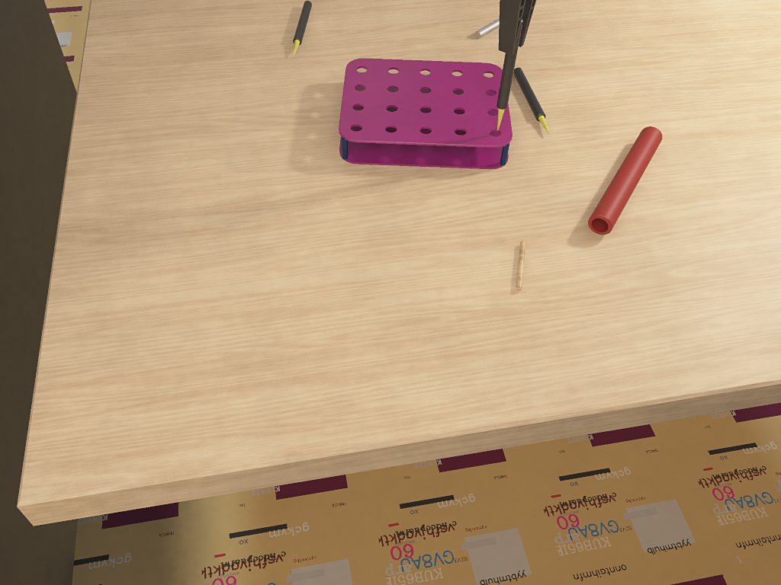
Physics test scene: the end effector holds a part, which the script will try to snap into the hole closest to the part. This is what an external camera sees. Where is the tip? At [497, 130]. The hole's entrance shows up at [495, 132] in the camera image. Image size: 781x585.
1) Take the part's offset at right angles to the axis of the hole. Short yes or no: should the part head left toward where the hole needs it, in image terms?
Yes
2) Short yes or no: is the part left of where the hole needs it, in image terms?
No
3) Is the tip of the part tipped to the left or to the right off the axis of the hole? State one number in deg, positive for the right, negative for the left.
0
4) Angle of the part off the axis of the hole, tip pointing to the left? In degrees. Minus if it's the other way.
0
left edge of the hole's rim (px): [489, 132]
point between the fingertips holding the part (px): [511, 47]
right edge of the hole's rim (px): [501, 133]
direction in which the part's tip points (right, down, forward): [-0.03, 0.65, 0.76]
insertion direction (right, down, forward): [-0.03, 0.65, 0.76]
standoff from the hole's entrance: 3.6 mm
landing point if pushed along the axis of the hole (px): [497, 133]
